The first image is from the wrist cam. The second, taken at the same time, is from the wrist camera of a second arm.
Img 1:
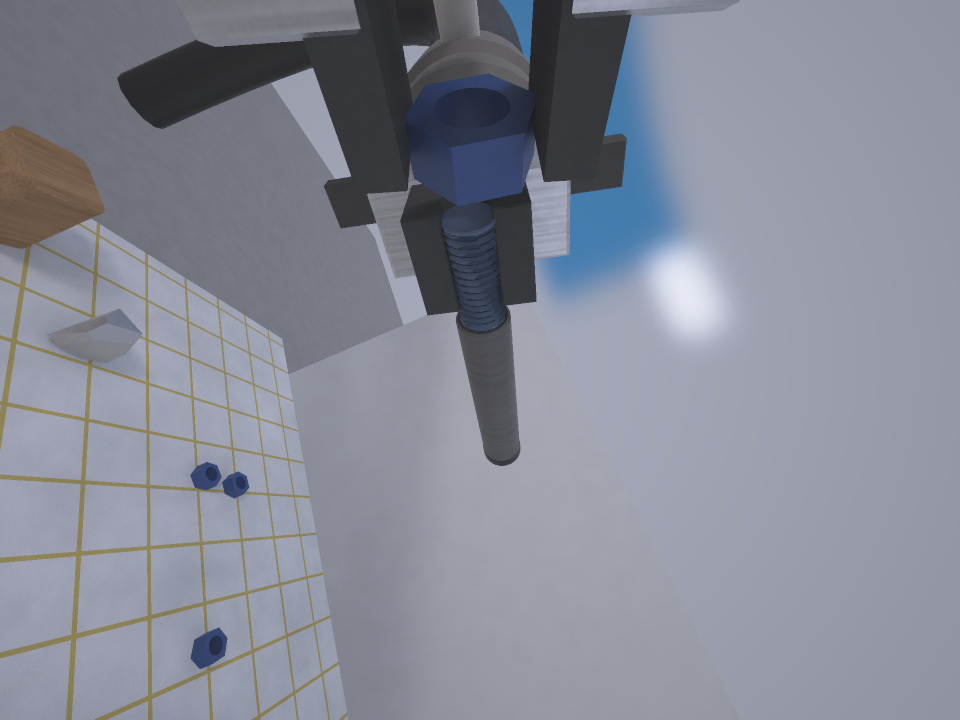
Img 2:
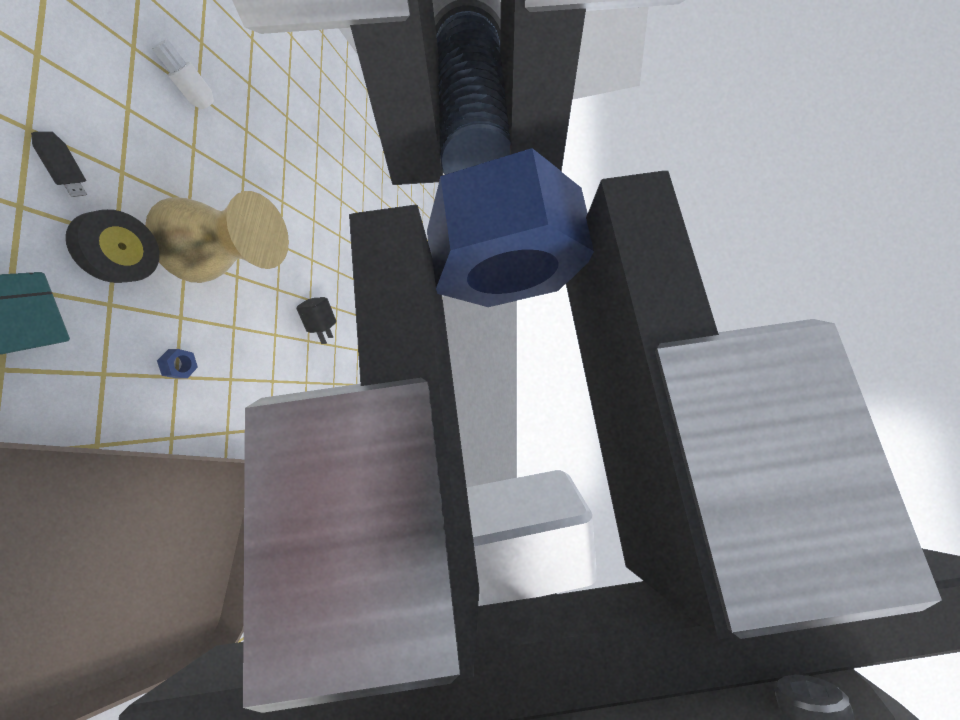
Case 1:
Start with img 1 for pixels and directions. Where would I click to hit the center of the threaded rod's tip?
(468, 216)
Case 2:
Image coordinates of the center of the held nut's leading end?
(475, 167)
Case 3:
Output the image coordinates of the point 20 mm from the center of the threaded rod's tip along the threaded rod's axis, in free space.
(451, 101)
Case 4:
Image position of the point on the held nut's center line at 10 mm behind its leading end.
(471, 108)
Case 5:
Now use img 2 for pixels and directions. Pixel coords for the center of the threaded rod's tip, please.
(478, 161)
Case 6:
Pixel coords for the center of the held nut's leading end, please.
(500, 207)
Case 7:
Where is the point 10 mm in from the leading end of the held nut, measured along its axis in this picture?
(512, 272)
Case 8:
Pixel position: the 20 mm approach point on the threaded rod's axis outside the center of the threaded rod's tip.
(489, 274)
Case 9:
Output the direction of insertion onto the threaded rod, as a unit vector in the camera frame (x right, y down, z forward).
[-0.07, -0.92, 0.39]
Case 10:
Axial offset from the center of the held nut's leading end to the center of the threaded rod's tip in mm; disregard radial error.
9.2 mm
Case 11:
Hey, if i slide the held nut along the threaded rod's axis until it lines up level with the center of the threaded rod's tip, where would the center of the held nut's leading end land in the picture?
(494, 160)
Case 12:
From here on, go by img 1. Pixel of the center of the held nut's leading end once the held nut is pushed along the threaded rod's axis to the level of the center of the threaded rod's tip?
(480, 214)
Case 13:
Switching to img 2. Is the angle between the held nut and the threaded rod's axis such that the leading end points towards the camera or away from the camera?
Towards
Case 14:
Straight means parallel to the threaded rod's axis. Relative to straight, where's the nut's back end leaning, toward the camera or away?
It's leaning away from the camera.
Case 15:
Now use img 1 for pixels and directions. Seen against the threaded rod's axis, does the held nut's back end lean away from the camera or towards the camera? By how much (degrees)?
Towards, 9°
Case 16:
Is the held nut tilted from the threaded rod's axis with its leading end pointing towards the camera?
No
